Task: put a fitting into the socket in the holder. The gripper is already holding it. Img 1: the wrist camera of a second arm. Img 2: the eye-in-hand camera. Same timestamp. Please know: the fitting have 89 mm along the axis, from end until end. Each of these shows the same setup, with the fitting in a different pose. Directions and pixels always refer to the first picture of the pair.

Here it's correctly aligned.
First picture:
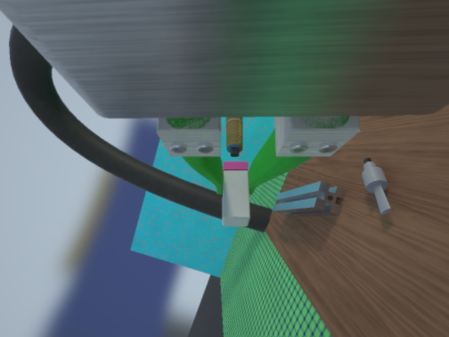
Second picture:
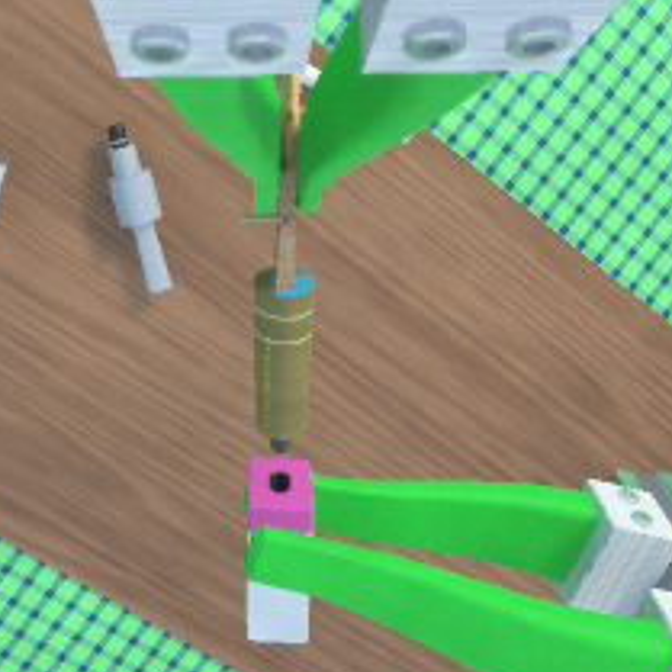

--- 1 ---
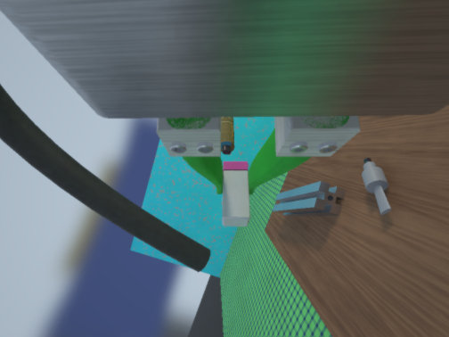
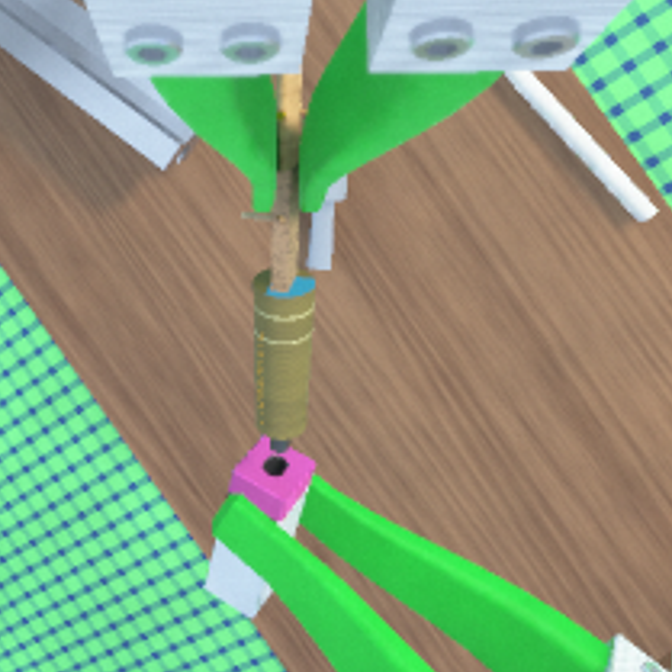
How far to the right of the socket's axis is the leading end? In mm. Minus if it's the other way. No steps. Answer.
-5.8
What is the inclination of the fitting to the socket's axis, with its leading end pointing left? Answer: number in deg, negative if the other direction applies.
-2
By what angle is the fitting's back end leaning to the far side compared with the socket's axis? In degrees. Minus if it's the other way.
11
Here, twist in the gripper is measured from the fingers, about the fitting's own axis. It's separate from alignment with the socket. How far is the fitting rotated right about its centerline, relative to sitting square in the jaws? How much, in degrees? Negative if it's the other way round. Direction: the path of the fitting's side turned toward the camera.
-15
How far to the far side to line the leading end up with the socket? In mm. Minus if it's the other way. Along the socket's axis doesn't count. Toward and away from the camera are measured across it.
1.6
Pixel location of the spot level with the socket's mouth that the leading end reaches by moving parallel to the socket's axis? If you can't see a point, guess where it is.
(226, 166)

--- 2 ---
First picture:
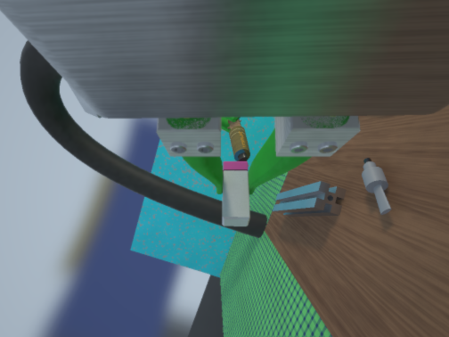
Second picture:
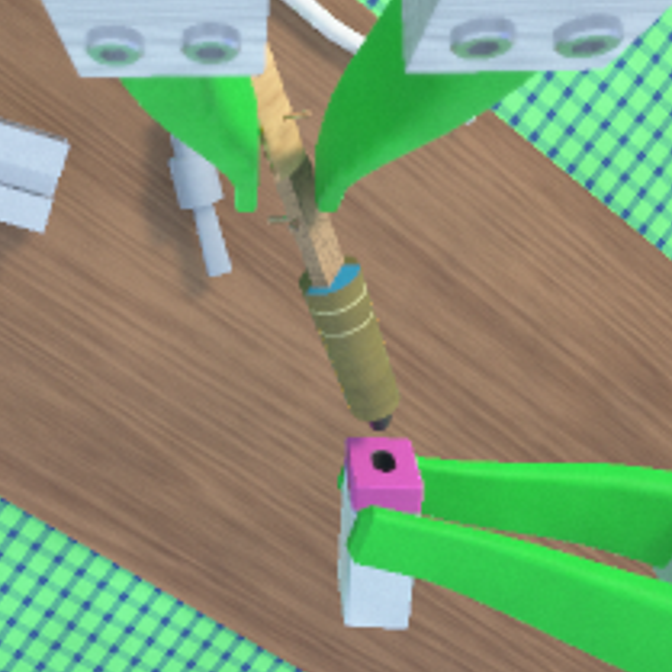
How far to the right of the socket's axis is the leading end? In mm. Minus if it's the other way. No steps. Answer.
6.0
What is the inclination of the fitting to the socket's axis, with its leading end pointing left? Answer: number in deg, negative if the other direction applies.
-6
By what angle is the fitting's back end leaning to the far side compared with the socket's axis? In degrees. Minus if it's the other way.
19
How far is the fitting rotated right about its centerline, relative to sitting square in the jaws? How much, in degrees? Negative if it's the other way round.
-27
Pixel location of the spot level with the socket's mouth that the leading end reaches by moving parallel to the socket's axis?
(243, 167)
